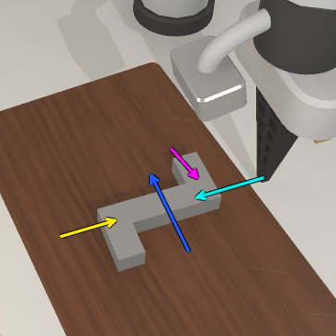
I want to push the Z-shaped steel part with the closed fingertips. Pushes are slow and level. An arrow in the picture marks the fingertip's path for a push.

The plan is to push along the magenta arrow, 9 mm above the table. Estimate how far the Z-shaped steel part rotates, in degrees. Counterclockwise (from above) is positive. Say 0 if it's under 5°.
-18
